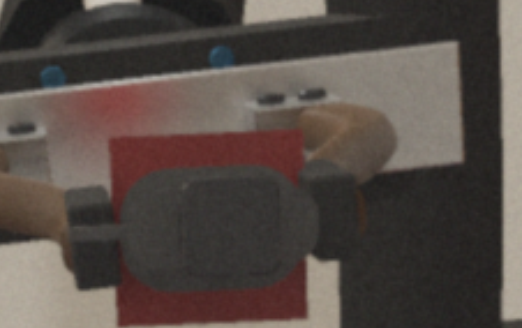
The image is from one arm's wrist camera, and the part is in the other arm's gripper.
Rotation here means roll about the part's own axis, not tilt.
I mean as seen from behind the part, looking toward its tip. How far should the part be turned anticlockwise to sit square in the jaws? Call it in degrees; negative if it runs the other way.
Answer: -4
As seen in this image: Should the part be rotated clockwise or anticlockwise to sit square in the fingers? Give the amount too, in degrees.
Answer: 4 degrees anticlockwise
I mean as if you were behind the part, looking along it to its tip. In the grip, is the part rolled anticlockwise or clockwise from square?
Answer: Anticlockwise
